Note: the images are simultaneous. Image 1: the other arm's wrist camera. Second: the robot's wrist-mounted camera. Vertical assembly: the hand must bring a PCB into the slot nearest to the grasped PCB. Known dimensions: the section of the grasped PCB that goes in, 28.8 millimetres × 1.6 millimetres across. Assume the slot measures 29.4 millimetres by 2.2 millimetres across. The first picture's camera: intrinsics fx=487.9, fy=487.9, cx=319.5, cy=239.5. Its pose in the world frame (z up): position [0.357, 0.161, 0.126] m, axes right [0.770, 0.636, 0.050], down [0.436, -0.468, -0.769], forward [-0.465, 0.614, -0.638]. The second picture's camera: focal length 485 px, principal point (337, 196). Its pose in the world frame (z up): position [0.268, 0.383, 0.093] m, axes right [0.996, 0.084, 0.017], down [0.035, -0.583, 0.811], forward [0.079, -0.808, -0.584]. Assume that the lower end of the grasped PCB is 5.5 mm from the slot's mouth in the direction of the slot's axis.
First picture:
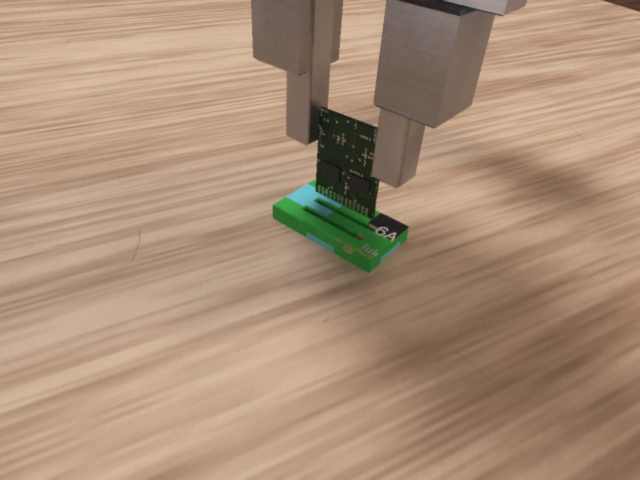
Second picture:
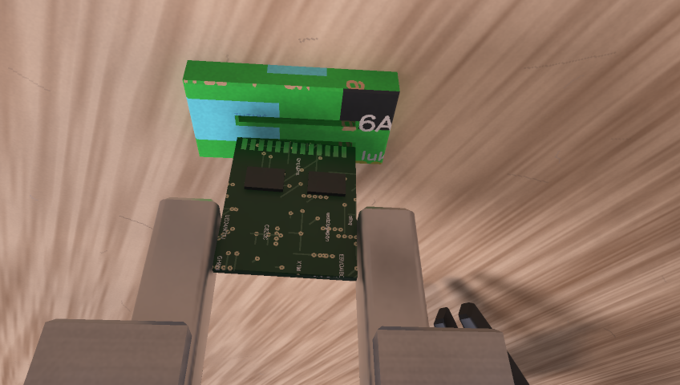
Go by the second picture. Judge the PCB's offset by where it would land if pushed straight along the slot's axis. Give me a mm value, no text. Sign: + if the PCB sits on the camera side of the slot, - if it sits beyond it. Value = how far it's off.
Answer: -1
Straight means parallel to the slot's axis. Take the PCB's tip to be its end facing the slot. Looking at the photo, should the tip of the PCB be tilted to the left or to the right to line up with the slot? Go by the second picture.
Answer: To the left.
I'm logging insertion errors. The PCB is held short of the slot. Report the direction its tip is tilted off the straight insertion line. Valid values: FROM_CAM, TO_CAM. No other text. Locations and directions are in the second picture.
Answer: FROM_CAM
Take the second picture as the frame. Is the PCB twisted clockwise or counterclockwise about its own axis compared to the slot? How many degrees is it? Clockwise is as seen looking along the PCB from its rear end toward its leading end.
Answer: clockwise, 1.3°
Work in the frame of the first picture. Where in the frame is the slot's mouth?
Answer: (344, 214)
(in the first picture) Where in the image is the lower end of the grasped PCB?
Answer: (343, 204)
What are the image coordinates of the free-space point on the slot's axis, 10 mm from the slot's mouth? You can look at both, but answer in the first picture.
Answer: (346, 193)
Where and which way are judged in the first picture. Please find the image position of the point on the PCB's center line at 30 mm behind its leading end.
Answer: (350, 134)
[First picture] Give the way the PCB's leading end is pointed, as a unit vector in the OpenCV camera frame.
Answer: [-0.05, 0.80, 0.60]
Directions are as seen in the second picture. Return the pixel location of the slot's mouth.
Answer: (297, 123)
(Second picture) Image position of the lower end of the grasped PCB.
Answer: (296, 143)
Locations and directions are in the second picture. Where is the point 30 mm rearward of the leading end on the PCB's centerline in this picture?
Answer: (287, 248)
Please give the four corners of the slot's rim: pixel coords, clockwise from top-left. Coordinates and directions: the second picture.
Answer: (237, 117), (356, 123), (355, 129), (238, 123)
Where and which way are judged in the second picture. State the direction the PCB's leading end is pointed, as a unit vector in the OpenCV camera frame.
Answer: [0.01, -0.79, 0.61]
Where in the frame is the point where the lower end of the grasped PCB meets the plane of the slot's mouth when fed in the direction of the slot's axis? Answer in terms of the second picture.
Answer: (297, 127)
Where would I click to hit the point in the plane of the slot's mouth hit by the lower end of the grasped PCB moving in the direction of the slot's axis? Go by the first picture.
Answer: (342, 215)
